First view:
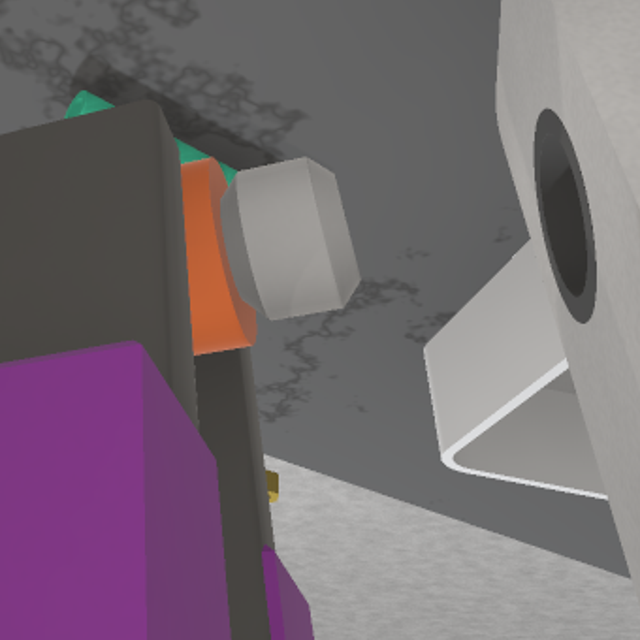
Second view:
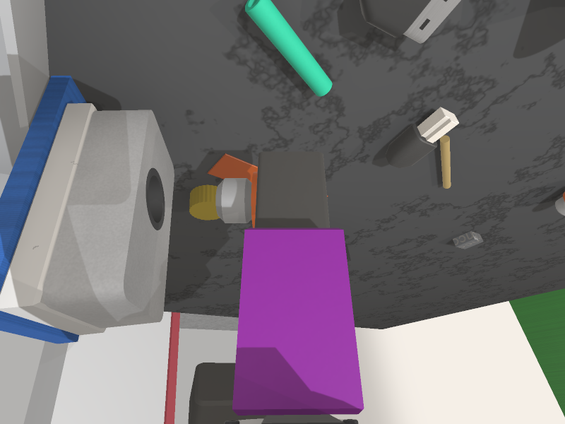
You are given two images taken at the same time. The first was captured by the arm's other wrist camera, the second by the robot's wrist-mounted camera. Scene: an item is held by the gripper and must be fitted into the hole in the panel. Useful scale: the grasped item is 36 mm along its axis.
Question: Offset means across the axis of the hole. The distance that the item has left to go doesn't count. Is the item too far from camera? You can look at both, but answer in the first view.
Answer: No

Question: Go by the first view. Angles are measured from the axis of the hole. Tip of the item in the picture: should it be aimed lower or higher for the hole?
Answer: lower

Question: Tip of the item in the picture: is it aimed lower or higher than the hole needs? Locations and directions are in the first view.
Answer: higher
